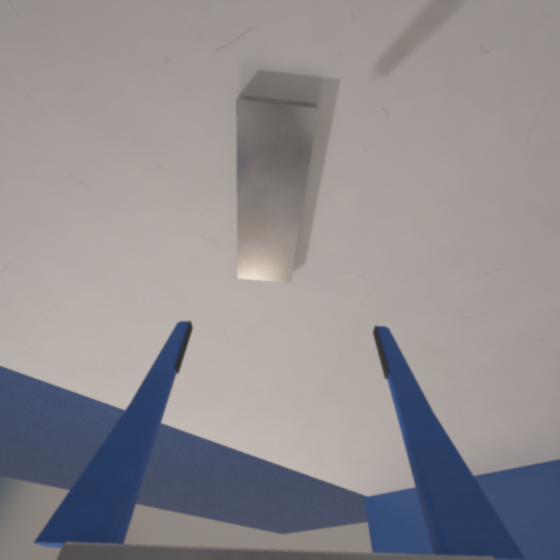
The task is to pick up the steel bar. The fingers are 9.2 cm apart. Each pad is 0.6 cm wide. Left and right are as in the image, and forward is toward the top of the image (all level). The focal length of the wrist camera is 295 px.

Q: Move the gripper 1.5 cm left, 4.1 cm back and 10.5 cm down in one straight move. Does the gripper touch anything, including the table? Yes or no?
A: Yes

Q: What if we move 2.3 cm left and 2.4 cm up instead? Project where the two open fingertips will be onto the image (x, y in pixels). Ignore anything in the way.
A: (129, 363) and (334, 369)

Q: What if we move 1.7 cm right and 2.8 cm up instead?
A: (215, 375) and (428, 381)
